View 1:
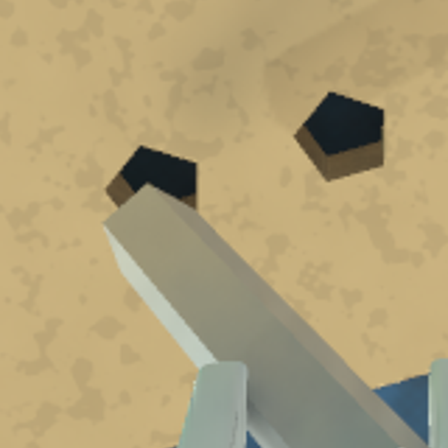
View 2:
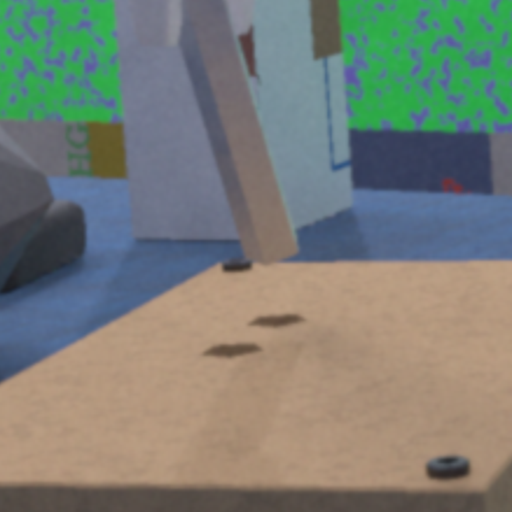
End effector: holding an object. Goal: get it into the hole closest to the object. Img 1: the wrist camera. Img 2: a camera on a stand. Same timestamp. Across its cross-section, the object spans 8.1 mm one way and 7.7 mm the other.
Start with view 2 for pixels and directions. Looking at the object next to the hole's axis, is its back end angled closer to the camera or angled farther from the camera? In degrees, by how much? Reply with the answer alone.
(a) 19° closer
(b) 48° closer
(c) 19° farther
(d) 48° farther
a

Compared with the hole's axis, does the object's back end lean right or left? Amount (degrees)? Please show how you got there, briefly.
Tip at (274, 250)
30 mm back along its center line: (219, 70)
If it were straight, that would be at (259, 45)
The difference has a component of 40.8 px left
At about 7.17 px/mm, that's 40.8 / 7.17 = 5.7 mm
Its back end leans asin(5.7 / 30) = 11° that way, so its tip points right
Answer: 11° left

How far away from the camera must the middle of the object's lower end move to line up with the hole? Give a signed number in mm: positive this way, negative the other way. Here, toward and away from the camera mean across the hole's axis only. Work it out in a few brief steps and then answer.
View 2: tip at (274, 250), hole at (277, 320)
View 1: tip at (148, 230), hole at (155, 190)
Let g be the gap along the axis, d the offset away from view 2's camera, and s the offset to the right in view 2
s ≈ 0.3 mm
In view 2 it looks 10.2 mm out along the axis: 0.98 g + 0.21 d = 10.2
In view 1 it looks 3.4 mm out along the axis: 0.39 g + 0.72 d - 0.58 s = 3.4
Solving: g = 10.6 mm, d = -0.8 mm
Answer: 0.8

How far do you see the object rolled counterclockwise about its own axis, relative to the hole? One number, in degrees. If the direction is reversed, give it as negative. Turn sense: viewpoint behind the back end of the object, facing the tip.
-17

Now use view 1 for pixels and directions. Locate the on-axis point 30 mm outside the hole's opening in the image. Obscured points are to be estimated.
(118, 339)

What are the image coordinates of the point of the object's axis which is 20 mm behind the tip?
(222, 313)

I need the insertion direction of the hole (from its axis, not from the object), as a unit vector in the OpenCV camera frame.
[-0.10, -0.23, 0.97]

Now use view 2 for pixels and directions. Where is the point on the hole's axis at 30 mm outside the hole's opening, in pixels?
(262, 117)

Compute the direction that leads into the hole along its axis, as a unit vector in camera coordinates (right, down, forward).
[0.05, 0.99, 0.13]

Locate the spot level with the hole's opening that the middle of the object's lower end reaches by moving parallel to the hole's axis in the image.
(279, 321)

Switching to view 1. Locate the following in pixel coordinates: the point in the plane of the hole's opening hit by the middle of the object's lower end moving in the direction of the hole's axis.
(160, 184)

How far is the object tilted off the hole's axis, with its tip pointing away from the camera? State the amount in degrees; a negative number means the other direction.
8

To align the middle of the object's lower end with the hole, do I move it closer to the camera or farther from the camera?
Farther

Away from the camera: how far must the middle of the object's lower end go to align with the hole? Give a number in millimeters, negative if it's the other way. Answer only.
0.7
